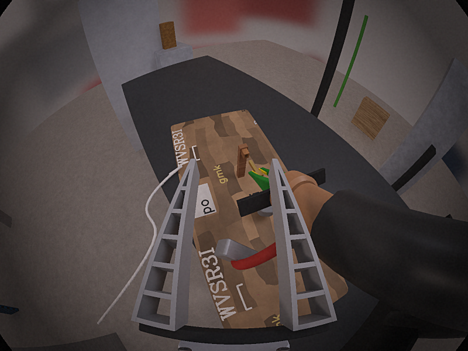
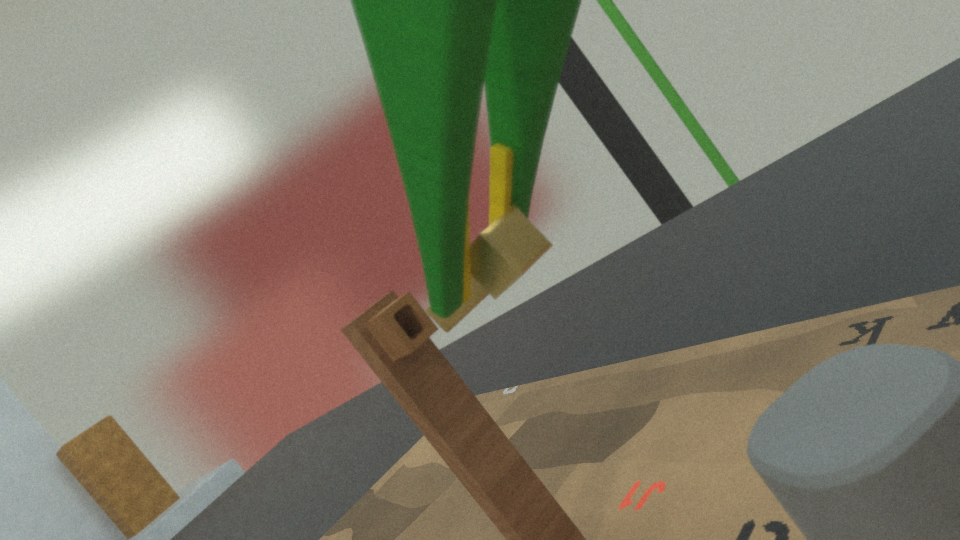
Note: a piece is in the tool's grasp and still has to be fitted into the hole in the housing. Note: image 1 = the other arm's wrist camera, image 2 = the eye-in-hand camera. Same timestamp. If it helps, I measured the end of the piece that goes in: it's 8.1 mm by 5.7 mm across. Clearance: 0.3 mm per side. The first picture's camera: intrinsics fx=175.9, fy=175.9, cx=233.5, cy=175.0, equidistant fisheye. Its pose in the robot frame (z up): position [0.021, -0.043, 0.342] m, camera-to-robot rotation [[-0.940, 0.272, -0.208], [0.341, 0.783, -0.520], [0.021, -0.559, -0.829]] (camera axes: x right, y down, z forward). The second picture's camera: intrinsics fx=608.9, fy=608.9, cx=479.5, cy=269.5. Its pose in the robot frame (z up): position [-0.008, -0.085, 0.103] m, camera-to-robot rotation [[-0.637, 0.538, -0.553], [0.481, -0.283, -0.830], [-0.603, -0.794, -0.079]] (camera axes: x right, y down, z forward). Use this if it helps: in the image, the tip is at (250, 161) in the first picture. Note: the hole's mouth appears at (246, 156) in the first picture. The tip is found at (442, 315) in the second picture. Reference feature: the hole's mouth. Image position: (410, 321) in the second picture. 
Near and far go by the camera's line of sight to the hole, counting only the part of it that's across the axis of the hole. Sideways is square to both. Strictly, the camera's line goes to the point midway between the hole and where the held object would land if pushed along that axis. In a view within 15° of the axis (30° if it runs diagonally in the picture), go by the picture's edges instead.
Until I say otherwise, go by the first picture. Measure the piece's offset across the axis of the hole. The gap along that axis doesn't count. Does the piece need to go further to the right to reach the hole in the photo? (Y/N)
N

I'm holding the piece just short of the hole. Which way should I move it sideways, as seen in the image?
Left.

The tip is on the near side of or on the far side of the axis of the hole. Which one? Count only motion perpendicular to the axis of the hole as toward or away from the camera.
far side

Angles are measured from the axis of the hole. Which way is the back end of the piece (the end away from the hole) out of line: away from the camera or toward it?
Toward it

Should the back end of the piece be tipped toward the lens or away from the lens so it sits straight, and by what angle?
Away from the lens, 8°

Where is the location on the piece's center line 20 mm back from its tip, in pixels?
(254, 168)

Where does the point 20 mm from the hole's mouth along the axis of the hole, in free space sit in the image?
(250, 164)

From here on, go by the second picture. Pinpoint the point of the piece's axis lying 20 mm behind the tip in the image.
(472, 285)

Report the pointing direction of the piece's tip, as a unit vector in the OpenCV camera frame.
[-0.39, 0.41, 0.83]

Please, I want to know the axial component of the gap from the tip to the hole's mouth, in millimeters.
12.4

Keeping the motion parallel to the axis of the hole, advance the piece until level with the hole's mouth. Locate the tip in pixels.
(423, 325)

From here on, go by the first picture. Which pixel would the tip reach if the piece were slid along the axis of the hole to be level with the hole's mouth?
(247, 156)
